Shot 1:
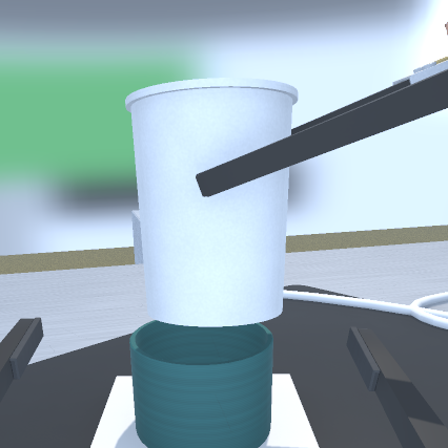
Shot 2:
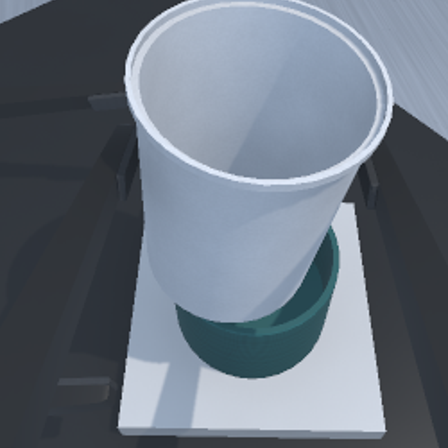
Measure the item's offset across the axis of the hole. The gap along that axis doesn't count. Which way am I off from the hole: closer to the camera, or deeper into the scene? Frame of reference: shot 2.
Closer to the camera.
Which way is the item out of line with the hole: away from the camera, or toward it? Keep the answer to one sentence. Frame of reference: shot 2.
It is out of line toward the camera.
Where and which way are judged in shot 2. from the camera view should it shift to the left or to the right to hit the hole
to the right
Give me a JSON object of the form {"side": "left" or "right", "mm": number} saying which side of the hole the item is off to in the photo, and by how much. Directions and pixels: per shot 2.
{"side": "left", "mm": 7.1}
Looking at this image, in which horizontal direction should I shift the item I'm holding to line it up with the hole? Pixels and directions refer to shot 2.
To the right.
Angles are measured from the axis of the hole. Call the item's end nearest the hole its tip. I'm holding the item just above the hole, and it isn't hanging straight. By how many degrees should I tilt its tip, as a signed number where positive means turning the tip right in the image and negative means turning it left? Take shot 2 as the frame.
6°
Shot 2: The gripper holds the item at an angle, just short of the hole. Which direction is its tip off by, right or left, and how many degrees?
Left, 6 degrees
